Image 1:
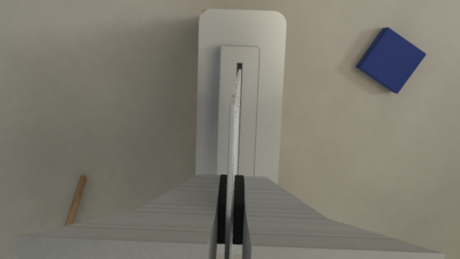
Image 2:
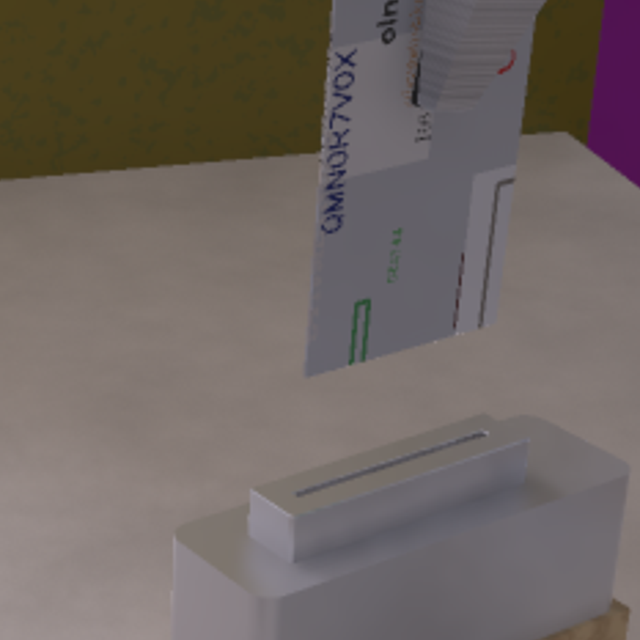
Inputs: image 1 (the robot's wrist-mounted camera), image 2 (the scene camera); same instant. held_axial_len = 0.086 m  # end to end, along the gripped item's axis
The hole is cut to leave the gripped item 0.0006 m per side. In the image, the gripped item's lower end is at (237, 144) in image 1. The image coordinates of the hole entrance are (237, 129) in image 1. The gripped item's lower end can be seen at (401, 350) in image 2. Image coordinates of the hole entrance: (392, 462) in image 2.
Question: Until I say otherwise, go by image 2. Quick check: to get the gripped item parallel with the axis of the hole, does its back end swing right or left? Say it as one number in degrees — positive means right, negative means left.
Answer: -1
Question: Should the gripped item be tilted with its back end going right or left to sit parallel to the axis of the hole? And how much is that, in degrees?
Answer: 1 degree left
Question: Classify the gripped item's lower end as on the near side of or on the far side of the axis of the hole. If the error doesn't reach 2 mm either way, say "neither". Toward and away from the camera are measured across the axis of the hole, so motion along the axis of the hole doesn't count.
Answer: neither
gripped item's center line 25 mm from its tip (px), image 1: (235, 161)
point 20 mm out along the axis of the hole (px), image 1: (237, 139)
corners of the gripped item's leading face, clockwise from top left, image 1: (238, 73), (241, 73), (235, 211), (233, 211)
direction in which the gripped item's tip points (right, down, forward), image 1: [0.04, -0.19, 0.98]
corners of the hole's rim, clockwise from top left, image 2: (293, 492), (481, 430), (487, 434), (299, 496)
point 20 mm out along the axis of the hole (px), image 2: (398, 383)
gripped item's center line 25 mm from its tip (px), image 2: (412, 244)
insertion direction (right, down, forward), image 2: [0.04, 0.87, 0.48]
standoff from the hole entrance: 28 mm
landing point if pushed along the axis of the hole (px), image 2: (392, 462)
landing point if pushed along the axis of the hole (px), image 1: (237, 129)
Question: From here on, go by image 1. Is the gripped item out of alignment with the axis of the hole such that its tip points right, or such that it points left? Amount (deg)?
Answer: 1 degree right
